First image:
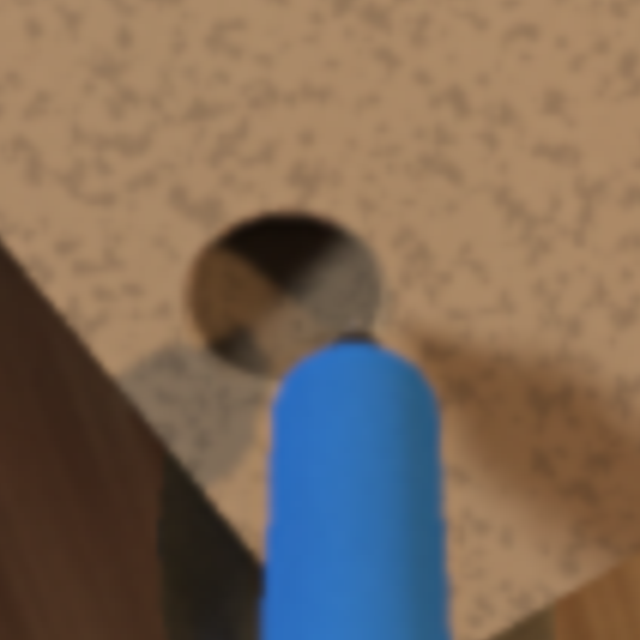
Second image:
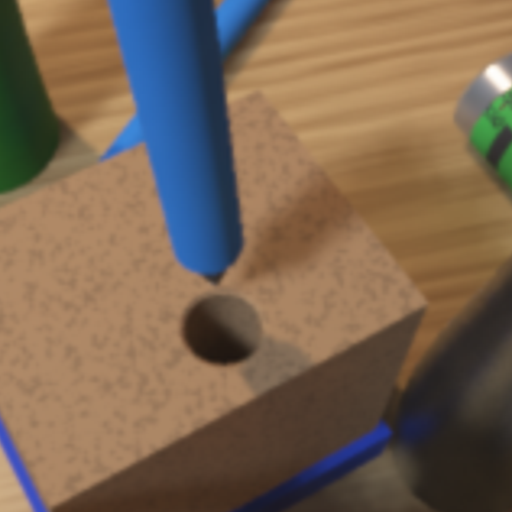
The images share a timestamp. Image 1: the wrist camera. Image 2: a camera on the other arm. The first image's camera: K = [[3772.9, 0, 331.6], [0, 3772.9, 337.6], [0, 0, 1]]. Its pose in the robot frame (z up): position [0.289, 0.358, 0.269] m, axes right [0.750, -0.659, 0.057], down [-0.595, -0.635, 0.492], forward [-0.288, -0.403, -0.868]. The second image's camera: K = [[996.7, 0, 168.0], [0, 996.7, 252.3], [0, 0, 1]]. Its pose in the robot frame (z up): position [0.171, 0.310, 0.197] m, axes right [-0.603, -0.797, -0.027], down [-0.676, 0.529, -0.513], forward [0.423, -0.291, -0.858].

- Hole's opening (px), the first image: (285, 302)
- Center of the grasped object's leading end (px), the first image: (355, 329)
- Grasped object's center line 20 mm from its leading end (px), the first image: (355, 475)
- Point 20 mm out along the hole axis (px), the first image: (302, 471)
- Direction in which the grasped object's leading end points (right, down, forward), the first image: [0.00, -0.41, 0.91]
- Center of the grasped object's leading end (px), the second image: (216, 284)
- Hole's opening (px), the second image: (223, 327)
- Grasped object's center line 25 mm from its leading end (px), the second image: (199, 195)
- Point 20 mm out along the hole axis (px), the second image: (226, 258)
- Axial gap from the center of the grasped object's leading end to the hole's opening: 6 mm
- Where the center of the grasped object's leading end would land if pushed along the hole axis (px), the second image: (215, 303)
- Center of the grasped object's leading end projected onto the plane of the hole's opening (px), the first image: (348, 281)
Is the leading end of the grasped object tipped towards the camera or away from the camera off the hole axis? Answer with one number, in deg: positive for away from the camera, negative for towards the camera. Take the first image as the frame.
+6
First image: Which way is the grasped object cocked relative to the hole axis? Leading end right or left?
Right
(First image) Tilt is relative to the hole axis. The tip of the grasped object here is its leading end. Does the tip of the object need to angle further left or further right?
Further left
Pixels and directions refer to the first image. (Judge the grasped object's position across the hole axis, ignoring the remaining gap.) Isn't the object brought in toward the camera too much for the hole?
Yes
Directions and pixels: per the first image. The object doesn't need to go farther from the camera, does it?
Yes, it does.
